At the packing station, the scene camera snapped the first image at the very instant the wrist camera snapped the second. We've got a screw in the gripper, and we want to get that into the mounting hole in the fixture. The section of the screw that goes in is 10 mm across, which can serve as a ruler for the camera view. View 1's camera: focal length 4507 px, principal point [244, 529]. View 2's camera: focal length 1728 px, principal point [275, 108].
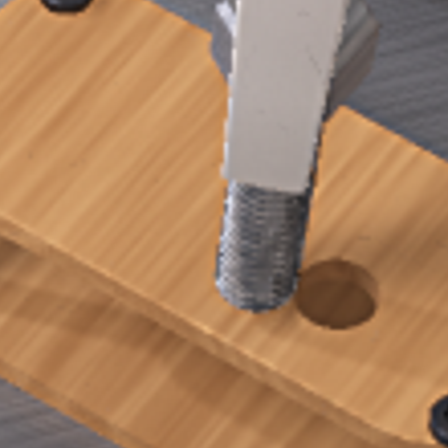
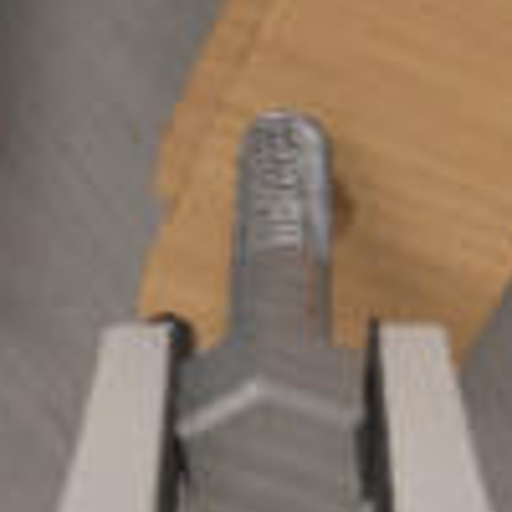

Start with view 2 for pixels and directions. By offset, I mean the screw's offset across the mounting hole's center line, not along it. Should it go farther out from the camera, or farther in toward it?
Farther out from the camera, 9.5 mm.
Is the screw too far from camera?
No
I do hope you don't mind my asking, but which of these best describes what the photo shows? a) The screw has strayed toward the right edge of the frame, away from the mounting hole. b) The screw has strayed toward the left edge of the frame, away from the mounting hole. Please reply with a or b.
b
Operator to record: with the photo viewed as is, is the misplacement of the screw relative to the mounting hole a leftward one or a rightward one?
Leftward
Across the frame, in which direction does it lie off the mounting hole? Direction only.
left
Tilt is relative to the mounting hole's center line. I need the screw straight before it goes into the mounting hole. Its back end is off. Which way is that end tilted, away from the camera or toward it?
Away from the camera.
